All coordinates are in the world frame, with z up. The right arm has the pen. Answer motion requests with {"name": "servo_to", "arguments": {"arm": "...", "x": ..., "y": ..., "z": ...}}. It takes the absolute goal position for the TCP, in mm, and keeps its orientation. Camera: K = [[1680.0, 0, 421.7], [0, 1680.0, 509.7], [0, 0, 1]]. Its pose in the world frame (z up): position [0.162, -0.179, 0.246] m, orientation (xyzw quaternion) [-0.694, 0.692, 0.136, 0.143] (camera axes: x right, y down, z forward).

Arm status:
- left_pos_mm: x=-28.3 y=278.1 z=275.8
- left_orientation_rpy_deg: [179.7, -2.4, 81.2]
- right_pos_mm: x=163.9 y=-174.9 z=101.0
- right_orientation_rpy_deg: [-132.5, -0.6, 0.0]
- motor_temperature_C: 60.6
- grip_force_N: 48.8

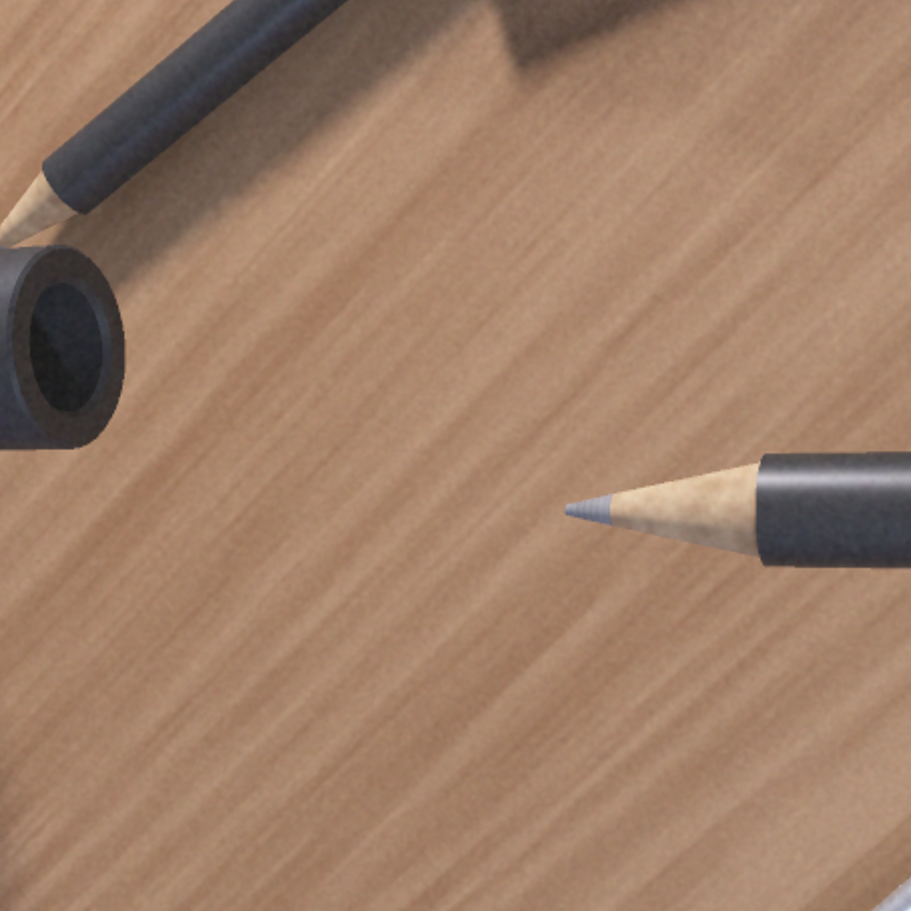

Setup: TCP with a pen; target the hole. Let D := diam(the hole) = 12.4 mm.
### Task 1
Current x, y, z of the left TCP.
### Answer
x=-28.3 y=278.1 z=275.8
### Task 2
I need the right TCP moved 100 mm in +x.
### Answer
{"name": "servo_to", "arguments": {"arm": "right", "x": 263.9, "y": -174.9, "z": 101.0}}
